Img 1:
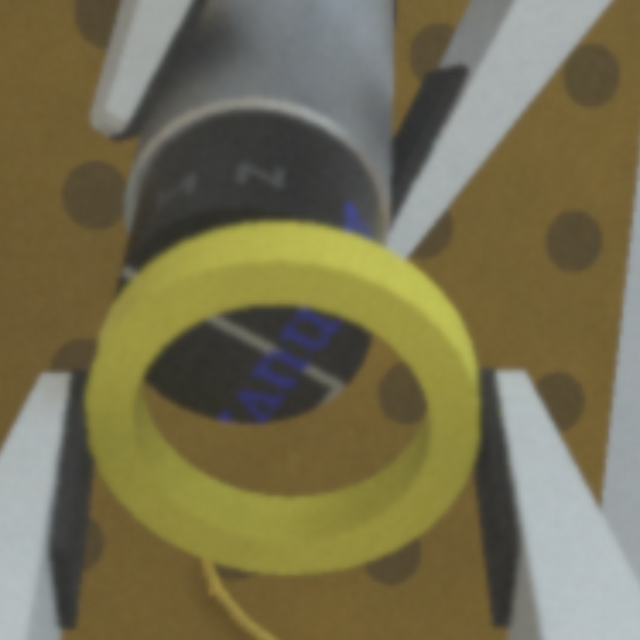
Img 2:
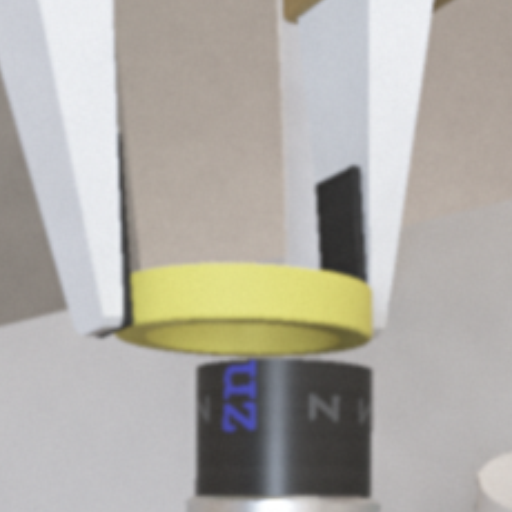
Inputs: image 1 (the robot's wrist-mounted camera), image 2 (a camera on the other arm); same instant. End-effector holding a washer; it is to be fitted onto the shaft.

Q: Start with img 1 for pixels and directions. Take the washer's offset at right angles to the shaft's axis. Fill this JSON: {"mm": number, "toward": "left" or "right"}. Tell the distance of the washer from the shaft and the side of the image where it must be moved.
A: {"mm": 4.0, "toward": "left"}
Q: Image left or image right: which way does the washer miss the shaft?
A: Image right
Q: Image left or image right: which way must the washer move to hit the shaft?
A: Image left
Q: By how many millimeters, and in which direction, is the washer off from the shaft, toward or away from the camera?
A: 3.3 mm away from the camera
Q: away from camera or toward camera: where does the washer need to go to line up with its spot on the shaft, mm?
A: toward camera, 3.3 mm
